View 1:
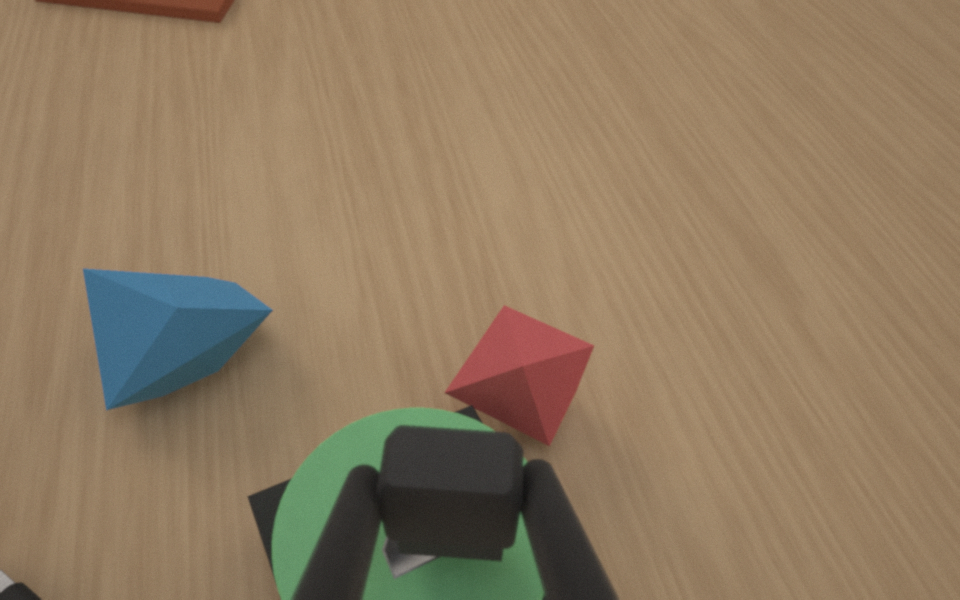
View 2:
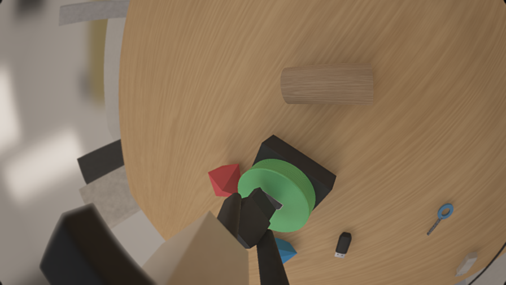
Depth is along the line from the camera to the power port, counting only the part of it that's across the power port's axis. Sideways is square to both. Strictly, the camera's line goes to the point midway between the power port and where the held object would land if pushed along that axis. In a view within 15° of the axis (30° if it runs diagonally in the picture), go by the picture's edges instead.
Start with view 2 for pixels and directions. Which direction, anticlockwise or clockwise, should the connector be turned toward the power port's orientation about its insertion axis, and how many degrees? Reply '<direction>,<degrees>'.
anticlockwise,31

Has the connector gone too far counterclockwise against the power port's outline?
No

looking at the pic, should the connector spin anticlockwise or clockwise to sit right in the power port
anticlockwise

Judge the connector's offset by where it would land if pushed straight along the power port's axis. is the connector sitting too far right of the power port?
no

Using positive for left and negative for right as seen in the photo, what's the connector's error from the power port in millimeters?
+3.3 mm

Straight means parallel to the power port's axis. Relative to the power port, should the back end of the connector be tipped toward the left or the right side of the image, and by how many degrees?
Toward the left side, 4 degrees

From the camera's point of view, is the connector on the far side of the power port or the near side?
The near side

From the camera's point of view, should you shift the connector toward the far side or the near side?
The far side

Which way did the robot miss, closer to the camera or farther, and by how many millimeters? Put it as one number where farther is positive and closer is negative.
-4.4 mm
